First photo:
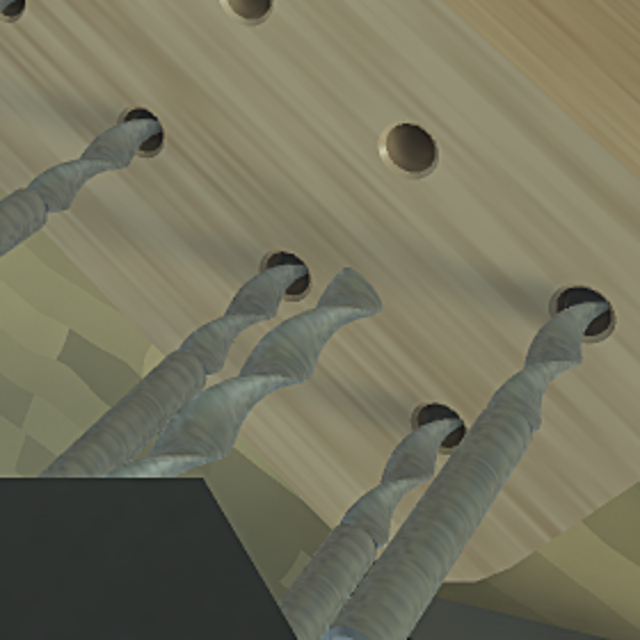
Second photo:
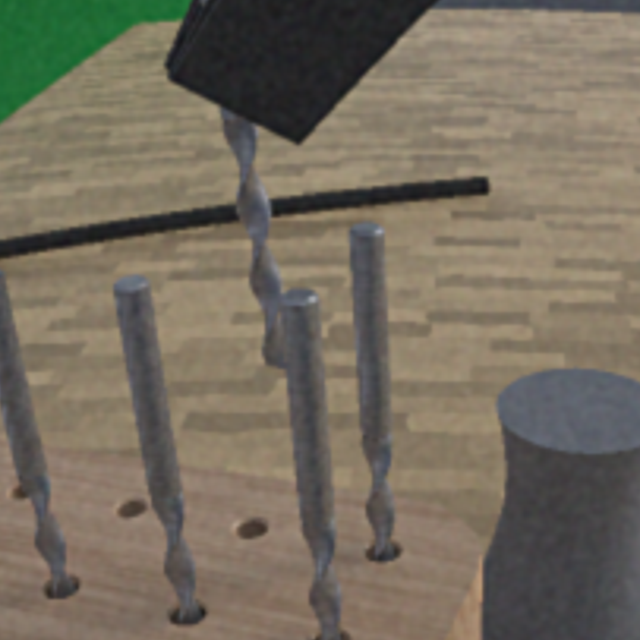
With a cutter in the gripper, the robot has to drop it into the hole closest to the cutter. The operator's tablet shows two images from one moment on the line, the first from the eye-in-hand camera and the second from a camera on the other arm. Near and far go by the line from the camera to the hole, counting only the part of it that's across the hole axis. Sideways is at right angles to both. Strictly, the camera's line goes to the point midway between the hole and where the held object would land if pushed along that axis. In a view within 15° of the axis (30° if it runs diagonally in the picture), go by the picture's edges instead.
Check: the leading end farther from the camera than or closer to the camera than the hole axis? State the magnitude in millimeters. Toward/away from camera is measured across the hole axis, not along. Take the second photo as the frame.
1.2 mm farther

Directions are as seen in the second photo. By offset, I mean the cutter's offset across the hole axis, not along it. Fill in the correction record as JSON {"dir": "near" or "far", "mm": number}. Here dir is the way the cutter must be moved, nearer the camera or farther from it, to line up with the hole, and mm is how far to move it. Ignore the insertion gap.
{"dir": "near", "mm": 1.2}

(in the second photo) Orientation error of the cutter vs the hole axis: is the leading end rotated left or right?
Right

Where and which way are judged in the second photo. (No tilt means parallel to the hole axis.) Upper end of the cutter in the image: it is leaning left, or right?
left
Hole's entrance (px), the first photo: (408, 150)
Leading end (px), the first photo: (362, 290)
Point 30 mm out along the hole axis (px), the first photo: (228, 321)
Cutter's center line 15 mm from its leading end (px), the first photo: (243, 395)
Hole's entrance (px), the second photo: (250, 527)
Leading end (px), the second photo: (279, 364)
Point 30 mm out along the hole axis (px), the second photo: (224, 318)
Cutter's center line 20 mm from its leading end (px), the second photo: (253, 211)
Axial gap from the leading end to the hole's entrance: 22.5 mm
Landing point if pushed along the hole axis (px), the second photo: (295, 516)
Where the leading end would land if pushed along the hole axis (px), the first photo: (481, 162)

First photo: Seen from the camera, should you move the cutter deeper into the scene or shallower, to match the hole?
Deeper

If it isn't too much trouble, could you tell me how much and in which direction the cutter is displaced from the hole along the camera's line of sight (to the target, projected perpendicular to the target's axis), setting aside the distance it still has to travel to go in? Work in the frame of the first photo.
3.8 mm toward the camera

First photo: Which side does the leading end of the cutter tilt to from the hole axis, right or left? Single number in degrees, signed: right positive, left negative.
3

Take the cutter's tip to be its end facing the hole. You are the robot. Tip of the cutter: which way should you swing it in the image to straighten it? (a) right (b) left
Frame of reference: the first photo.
b
